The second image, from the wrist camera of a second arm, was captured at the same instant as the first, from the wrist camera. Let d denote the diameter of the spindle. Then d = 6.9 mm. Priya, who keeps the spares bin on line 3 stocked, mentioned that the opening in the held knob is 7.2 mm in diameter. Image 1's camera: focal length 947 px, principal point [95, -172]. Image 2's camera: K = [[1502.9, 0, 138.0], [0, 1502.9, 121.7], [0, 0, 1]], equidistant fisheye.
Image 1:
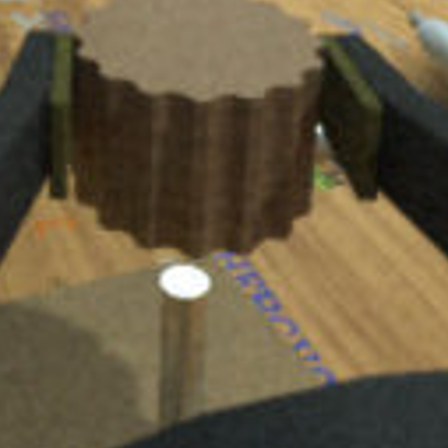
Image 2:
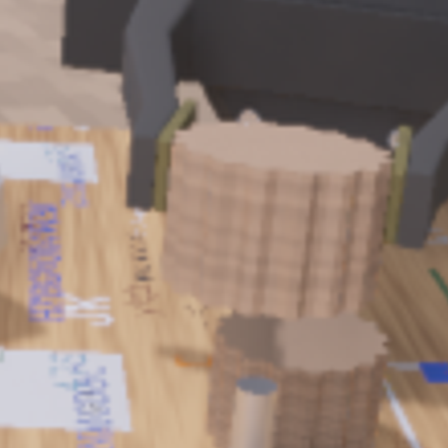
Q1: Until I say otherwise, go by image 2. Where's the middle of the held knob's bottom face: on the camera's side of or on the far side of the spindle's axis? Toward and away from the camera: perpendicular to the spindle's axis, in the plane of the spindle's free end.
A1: Far side
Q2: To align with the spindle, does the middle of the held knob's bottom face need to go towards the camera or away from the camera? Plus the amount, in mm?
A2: Towards, 1 mm
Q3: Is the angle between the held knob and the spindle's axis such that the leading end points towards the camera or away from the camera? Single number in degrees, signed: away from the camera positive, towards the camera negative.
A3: -5
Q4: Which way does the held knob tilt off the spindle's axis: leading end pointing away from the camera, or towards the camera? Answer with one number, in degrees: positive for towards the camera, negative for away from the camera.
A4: 5
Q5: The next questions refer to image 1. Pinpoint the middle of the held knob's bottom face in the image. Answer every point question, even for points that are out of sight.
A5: [190, 177]
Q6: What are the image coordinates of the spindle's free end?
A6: [184, 281]
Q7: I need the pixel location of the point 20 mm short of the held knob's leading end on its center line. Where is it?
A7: [196, 53]
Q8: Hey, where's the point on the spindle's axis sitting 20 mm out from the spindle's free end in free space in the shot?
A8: [188, 159]
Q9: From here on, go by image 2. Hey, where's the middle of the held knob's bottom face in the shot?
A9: [267, 282]
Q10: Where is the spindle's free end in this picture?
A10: [256, 385]
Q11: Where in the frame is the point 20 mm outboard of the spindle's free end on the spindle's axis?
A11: [269, 274]
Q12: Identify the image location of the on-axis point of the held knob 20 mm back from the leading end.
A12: [281, 163]
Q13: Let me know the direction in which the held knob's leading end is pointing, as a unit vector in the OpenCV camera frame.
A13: [-0.09, 0.98, 0.20]
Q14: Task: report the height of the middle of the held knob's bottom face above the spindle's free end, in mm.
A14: 18 mm
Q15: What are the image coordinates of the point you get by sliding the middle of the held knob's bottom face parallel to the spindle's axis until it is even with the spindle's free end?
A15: [256, 381]
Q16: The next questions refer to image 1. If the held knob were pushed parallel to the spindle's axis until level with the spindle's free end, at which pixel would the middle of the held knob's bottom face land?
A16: [187, 287]
